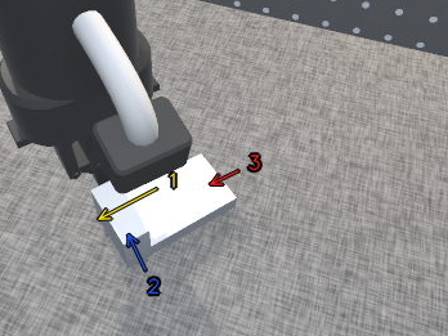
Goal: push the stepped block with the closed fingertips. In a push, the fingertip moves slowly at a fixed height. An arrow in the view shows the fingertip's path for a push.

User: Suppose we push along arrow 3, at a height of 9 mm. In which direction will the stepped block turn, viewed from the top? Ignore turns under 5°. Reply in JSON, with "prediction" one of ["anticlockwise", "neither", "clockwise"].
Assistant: {"prediction": "neither"}
